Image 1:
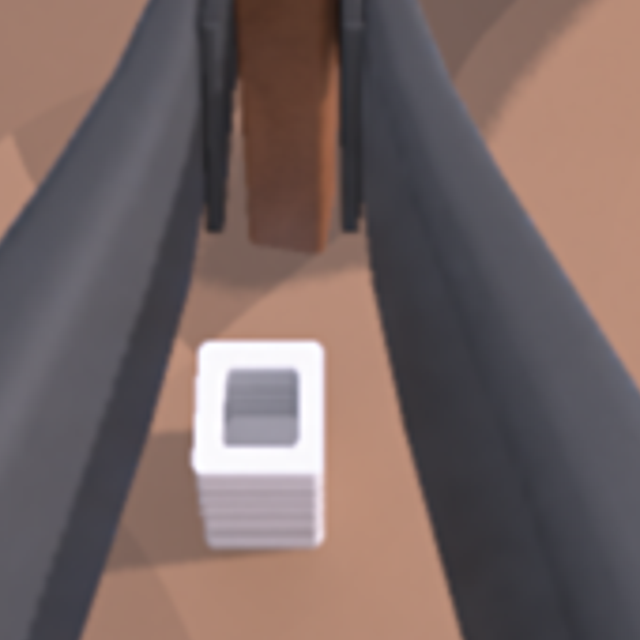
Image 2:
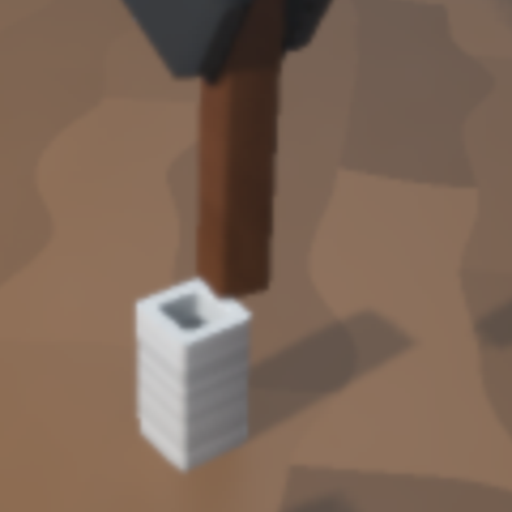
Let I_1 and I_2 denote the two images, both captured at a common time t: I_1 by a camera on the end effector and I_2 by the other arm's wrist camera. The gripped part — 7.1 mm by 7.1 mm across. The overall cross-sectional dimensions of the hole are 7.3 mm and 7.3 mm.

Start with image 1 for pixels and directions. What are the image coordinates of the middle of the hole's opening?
(259, 406)

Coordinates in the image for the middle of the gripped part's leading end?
(292, 213)

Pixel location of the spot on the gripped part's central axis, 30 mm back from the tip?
(288, 43)

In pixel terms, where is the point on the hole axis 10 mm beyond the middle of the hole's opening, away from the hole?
(256, 365)

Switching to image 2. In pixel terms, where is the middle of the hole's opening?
(193, 309)

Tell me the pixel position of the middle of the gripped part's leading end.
(232, 281)

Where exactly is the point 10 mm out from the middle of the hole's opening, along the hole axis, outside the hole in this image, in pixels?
(194, 247)

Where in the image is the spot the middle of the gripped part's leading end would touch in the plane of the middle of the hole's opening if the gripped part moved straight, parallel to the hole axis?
(230, 365)

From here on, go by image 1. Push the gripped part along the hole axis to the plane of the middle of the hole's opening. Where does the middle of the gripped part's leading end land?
(293, 273)

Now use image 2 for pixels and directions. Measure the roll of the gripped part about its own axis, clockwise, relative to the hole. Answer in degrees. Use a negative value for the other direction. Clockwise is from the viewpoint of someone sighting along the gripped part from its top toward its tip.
10

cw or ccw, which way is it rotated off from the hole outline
cw

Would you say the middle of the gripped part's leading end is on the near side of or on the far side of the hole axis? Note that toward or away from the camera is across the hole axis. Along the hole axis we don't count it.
near side

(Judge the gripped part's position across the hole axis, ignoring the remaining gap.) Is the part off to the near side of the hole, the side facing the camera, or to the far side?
near

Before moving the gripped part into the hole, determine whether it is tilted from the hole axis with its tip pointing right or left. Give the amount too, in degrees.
0°

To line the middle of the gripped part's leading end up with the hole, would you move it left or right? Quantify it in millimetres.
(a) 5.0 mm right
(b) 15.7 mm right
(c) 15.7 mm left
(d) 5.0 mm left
d

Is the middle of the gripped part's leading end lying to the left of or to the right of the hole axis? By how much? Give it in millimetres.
right, 5.0 mm
